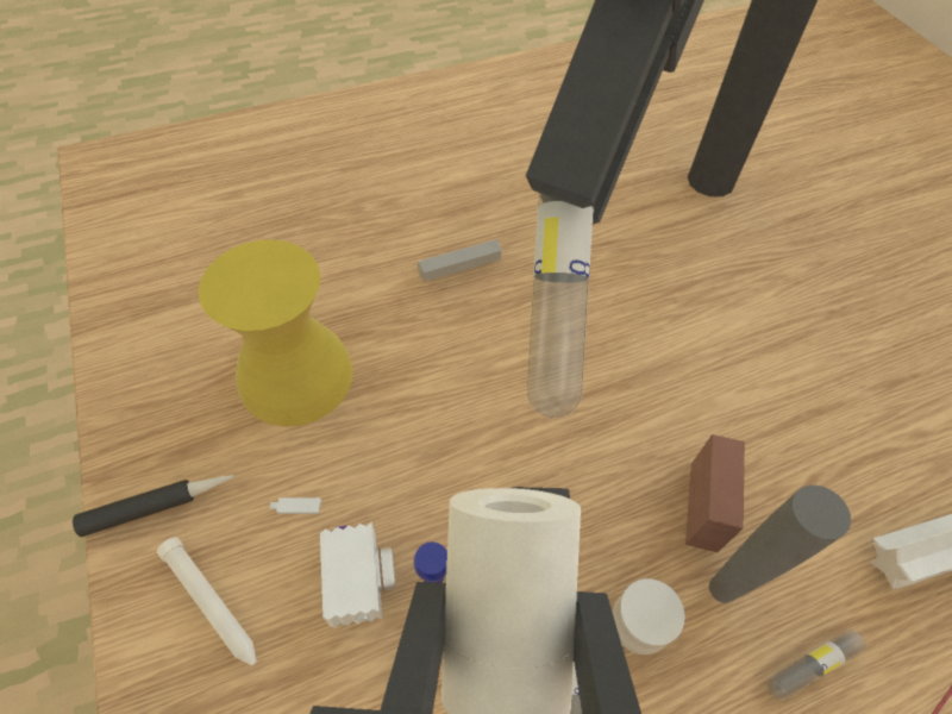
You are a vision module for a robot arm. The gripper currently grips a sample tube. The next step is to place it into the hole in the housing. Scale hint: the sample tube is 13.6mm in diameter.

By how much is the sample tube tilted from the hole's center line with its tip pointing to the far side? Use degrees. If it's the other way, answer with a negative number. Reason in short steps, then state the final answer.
Tip at (552, 417)
50 mm back along its center line: (564, 215)
If it were straight, that would be at (562, 211)
The difference has a component of 3.5 px to the far side
At about 0.82 px/mm, that's 3.5 / 0.82 = 4.3 mm
Its rear end leans asin(4.3 / 50) = 5° that way, so its tip points to the near side
Answer: -5
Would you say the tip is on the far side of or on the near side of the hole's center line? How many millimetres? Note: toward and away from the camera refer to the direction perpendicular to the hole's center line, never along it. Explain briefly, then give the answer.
Tip at (552, 417), hole at (514, 503)
Gap along the axis ≈ 20.4 mm
Pushed straight in, it lands at (549, 500)
Its miss has a component of 5.5 px to the far side
Scale that way ≈ 1.0 px/mm
Offset = 5.5 / 1.0 = 5.5 mm
Answer: Far side, 5.5 mm
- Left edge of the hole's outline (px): (484, 501)
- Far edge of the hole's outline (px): (515, 496)
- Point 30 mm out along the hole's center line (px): (520, 377)
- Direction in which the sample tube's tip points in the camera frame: [-0.06, 1.00, -0.05]
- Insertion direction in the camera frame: [-0.04, 1.00, 0.03]
